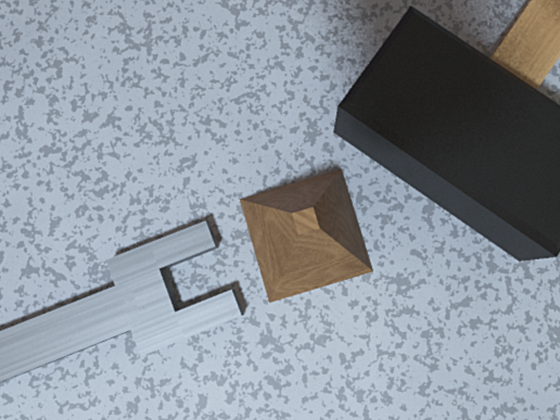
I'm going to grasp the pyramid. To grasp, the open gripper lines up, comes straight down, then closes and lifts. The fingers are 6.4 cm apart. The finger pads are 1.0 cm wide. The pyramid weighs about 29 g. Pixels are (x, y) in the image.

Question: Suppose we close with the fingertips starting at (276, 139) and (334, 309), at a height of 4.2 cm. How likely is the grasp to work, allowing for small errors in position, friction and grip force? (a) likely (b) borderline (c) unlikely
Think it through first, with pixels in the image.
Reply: Way in: clear.
The fingers overlap it by 1.9 cm from their tips.
Width at the pads: 1.8 cm
Once gripped, the pads press on it about 15° from head-on.
Weight: about 29 g
Center of mass: (305, 231), 0.0 cm horizontally from the middle of where it's gripped
The pads can hold that.
Answer: a
